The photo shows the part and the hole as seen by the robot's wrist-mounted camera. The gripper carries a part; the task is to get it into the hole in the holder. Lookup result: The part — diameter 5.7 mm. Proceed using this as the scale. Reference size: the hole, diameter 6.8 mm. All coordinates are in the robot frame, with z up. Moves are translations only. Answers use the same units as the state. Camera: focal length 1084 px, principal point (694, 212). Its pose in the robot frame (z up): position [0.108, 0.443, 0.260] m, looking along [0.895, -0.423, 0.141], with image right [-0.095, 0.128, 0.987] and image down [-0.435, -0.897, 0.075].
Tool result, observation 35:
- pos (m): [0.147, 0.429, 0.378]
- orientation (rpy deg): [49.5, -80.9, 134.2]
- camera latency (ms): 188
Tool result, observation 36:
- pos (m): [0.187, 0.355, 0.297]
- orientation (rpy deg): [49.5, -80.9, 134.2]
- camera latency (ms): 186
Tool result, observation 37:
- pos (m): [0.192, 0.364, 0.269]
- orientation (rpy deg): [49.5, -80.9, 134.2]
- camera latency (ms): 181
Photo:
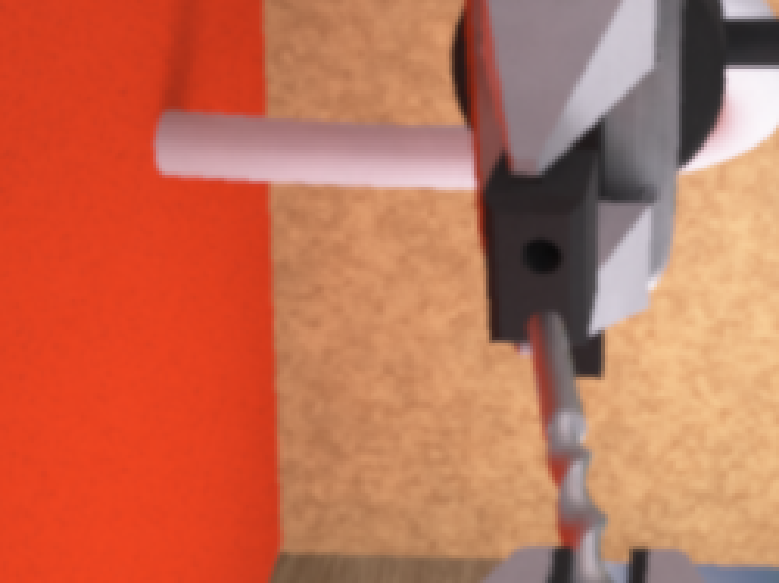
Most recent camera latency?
181 ms
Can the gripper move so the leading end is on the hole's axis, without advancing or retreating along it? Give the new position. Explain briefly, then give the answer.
Now at [0.192, 0.364, 0.269]
Move by [0.000, 0.006, -0.003]
x: 0.192 + 0.000 = 0.192
y: 0.364 + 0.006 = 0.370
z: 0.269 - 0.003 = 0.266
Answer: [0.192, 0.370, 0.266]
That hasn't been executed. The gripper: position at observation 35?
[0.147, 0.429, 0.378]
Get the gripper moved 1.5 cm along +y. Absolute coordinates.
[0.192, 0.379, 0.269]
